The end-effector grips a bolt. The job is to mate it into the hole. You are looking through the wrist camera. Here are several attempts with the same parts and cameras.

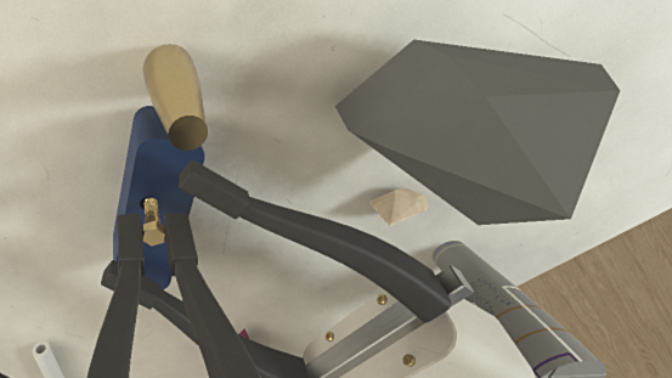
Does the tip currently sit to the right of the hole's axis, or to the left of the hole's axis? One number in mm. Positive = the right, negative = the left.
1.6
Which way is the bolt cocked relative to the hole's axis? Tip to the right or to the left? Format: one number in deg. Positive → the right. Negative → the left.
1
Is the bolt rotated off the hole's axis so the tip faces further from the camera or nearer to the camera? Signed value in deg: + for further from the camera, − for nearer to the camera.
-4
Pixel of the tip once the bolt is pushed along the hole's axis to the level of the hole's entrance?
(150, 202)
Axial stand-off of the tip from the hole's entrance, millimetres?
0.4 mm

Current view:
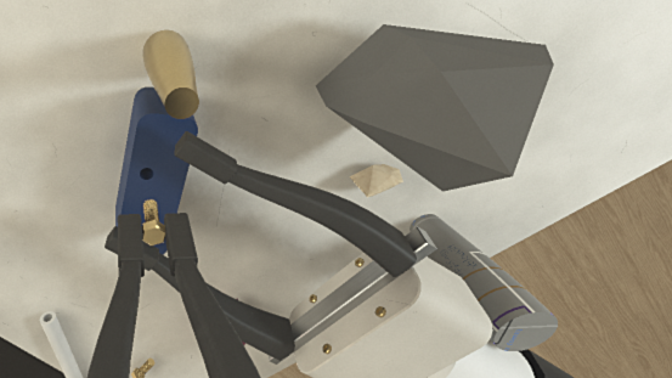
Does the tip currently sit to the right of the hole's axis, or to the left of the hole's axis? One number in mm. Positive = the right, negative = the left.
0.0
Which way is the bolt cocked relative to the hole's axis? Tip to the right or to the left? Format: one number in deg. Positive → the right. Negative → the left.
0
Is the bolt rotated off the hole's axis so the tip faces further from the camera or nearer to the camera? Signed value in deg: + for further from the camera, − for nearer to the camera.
0
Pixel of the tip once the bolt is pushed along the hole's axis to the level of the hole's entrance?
(146, 173)
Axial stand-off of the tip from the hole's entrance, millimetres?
25.4 mm

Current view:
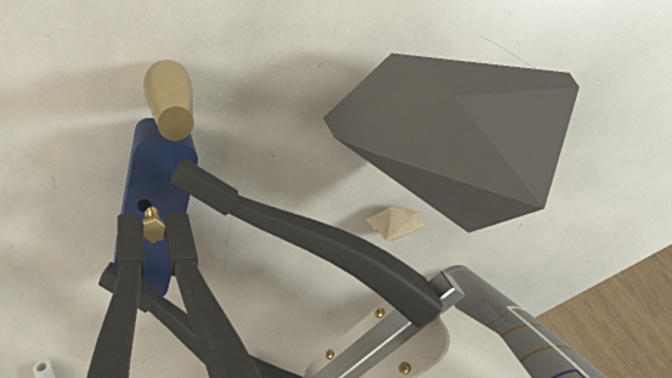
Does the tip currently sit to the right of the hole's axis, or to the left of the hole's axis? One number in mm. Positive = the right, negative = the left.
3.2
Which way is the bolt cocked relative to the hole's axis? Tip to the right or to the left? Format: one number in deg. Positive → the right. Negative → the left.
-1
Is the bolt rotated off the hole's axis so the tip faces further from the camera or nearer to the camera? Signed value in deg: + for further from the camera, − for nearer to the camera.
10
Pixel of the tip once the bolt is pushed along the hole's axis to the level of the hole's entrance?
(151, 202)
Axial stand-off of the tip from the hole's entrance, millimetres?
9.6 mm

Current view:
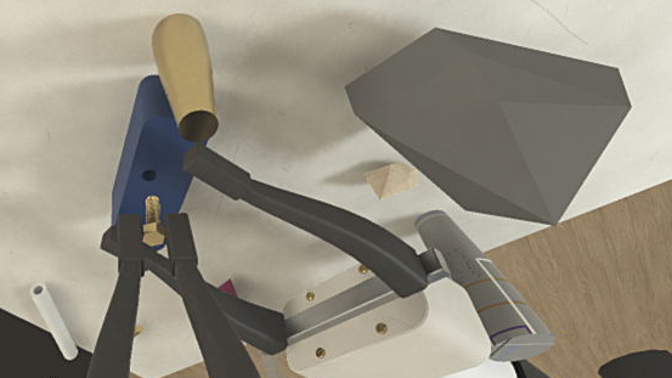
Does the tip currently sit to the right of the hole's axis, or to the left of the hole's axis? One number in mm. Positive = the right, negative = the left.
0.6
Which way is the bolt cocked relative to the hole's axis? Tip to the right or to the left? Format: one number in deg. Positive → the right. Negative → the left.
2
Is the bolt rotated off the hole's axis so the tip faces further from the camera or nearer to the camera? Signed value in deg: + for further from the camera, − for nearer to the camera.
0
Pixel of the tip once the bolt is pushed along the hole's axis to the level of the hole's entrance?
(151, 184)
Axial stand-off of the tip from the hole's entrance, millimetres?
10.1 mm

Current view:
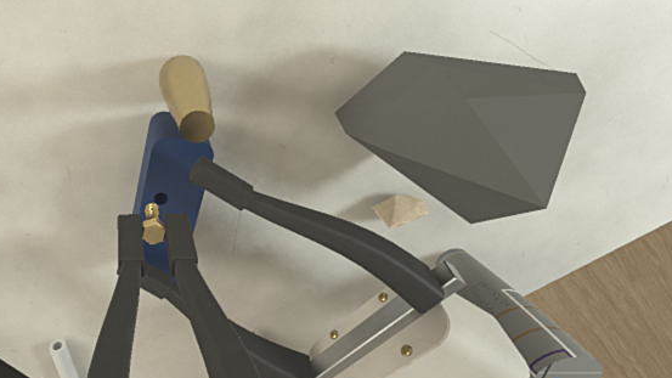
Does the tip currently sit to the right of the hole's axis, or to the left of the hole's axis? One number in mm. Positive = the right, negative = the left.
-4.4
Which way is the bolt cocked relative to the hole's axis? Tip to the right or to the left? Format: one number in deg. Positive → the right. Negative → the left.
0
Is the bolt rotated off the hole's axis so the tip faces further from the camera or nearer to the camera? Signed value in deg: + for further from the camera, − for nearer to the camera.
5
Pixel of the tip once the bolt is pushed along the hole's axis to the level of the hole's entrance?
(150, 189)
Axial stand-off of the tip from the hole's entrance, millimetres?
17.1 mm

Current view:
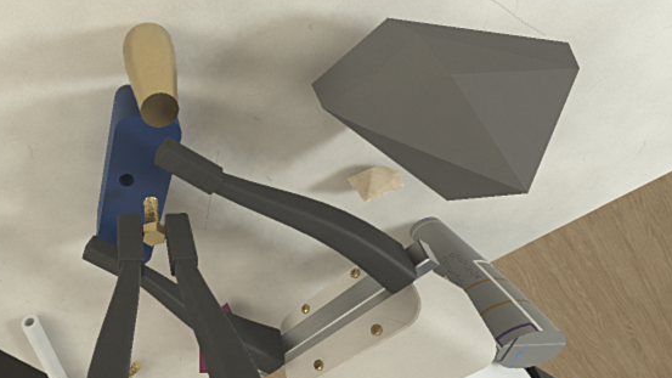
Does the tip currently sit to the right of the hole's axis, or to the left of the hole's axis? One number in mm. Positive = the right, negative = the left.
9.9
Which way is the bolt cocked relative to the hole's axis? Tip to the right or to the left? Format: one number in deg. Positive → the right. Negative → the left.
1
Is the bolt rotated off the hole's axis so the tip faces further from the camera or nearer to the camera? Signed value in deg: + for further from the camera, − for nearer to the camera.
-5
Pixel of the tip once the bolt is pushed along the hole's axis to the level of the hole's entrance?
(149, 187)
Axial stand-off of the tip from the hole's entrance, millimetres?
9.9 mm

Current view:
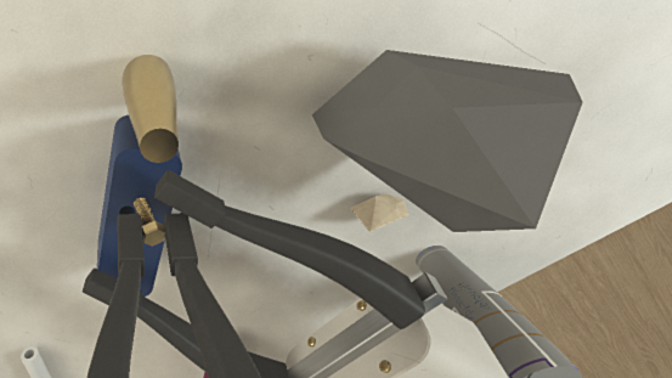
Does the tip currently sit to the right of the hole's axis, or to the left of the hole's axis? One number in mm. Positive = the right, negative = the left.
5.9
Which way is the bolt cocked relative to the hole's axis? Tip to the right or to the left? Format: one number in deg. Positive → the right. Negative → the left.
-13
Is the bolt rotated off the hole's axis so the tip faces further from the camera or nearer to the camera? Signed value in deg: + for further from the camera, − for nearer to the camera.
-8
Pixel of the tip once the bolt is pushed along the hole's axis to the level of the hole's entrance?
(139, 201)
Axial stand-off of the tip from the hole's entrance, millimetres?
0.9 mm

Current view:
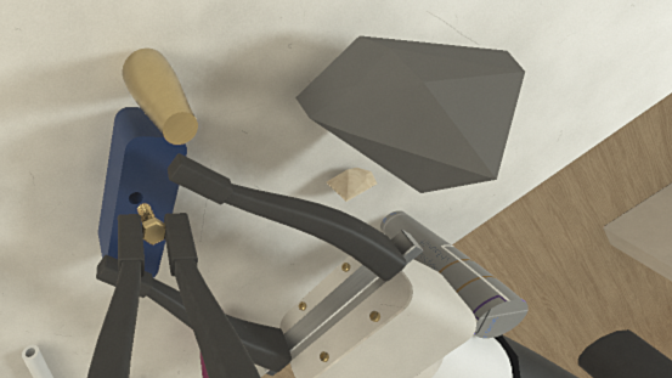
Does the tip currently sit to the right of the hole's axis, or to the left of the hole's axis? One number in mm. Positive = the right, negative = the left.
2.0
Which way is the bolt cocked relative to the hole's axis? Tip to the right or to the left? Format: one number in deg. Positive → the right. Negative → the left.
-2
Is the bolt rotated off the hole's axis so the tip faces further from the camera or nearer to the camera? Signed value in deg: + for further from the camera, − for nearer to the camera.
8
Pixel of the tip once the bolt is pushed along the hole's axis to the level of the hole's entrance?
(138, 192)
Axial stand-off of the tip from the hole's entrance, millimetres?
12.9 mm
